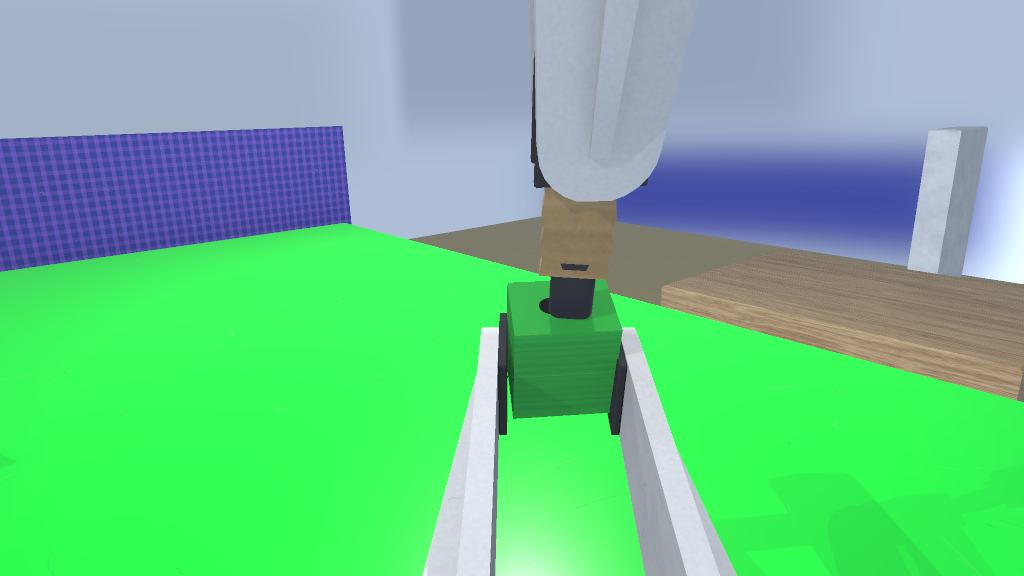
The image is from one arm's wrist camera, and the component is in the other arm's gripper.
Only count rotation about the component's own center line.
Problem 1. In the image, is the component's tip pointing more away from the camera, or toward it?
Away
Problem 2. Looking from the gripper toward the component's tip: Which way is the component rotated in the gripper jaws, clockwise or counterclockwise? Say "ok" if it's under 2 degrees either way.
Clockwise
